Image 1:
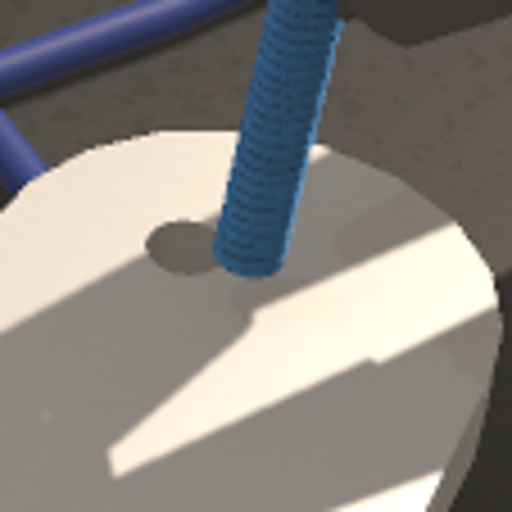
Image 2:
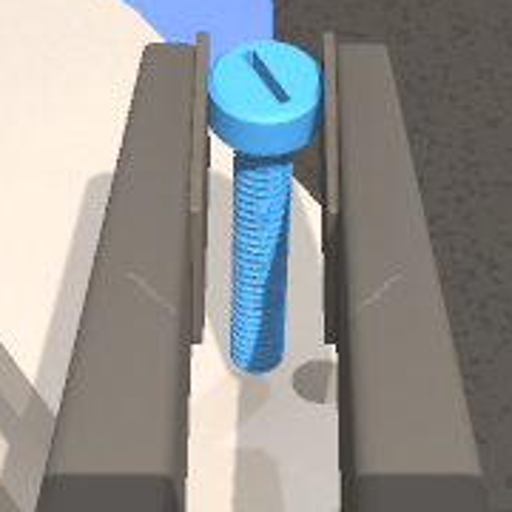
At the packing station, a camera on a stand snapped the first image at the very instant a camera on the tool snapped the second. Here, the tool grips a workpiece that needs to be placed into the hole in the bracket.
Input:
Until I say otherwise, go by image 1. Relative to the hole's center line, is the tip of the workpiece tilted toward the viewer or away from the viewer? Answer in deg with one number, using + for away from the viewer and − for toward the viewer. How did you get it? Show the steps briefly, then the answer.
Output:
If it were straight, the workpiece would be seen about 49° from end-on
It's seen about 53° from end-on
Its upper end leans 53 - 49 = 4° away from the viewer, so its tip points toward the viewer
Final answer: -4

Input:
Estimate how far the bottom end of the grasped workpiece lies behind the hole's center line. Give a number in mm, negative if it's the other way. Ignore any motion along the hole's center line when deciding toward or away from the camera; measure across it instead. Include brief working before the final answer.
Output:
Image 1: tip at [247, 257], hole at [186, 247]
Image 2: tip at [257, 353], hole at [321, 381]
Let g be the gap along the axis, d the offset away from image 1's camera, and s the offset to the right in image 1
s ≈ 3.3 mm
In image 1 it looks -0.1 mm out along the axis: 0.75 g + 0.66 d = -0.1
In image 2 it looks 1.8 mm out along the axis: 0.69 g - 0.48 d - 0.54 s = 1.8
Solving: g = 2.8 mm, d = -3.4 mm
Final answer: -3.4

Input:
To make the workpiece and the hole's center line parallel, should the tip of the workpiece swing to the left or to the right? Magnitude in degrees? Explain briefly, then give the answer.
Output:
Tip at [247, 257]
10 mm back along its center line: [283, 104]
If it were straight, that would be at [270, 112]
The difference has a component of 12.3 px to the right
At about 19.32 px/mm, that's 12.3 / 19.32 = 0.6 mm
Its upper end leans asin(0.6 / 10) = 3° that way, so its tip points to the left
Final answer: right, 3°

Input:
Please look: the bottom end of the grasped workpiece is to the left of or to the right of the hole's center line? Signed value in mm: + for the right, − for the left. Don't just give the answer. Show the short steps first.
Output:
Tip at [247, 257], hole at [186, 247]
Gap along the axis ≈ 2.9 mm
Pushed straight in, it lands at [241, 297]
Its miss has a component of 62.2 px to the right
Scale that way ≈ 18.62 px/mm
Offset = 62.2 / 18.62 = 3.3 mm
Final answer: 3.3
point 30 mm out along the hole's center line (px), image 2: [331, 60]
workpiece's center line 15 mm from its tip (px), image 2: [261, 214]
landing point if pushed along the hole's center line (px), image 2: [256, 381]
